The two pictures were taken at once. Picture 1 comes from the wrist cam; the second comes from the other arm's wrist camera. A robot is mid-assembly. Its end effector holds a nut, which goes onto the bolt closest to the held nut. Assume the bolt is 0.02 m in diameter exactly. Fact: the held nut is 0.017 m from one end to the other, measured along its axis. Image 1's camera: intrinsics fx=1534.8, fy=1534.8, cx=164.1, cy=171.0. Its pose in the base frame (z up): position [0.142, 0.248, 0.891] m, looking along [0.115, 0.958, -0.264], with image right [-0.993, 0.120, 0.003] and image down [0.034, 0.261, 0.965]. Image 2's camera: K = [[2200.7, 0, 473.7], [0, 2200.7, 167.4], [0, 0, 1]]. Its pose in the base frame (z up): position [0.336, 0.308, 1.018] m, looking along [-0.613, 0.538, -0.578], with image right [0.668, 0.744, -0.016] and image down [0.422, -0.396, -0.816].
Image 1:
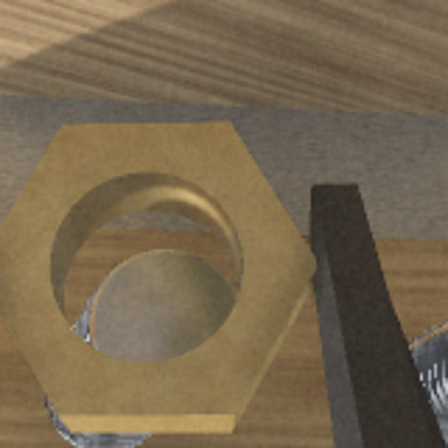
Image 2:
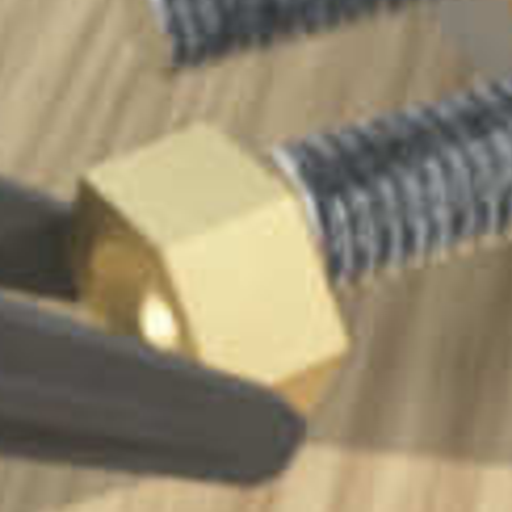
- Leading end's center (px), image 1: (151, 296)
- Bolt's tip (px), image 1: (168, 326)
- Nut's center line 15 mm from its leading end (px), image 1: (147, 269)
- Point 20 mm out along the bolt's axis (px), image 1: (198, 295)
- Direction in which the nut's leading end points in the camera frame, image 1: [0.03, 0.27, 0.96]
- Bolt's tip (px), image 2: (286, 225)
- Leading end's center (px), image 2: (263, 265)
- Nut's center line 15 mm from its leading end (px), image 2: (152, 315)
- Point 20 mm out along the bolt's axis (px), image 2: (126, 272)
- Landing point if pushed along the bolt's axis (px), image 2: (296, 256)
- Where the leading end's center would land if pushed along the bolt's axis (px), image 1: (146, 302)

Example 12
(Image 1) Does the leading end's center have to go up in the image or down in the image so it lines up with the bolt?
Down

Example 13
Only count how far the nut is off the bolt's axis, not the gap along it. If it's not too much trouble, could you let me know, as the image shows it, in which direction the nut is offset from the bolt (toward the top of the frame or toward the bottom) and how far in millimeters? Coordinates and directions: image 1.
Toward the top of the frame, 2.8 mm

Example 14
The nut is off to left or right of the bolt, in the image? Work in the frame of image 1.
Left

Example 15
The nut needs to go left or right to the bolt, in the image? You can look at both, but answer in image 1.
Right

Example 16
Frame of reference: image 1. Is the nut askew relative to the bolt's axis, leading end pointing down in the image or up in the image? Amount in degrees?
Down, 0.5°

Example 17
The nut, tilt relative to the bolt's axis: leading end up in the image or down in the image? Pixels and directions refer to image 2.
Up

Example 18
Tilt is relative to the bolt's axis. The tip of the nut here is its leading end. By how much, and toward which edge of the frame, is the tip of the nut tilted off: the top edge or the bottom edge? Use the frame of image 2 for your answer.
7.0° toward the top edge

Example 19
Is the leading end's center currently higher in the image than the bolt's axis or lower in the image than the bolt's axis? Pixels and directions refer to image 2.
Lower

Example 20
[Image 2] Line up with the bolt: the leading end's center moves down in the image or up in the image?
Up

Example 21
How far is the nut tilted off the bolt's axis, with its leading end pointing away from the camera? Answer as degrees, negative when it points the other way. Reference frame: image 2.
+8.0
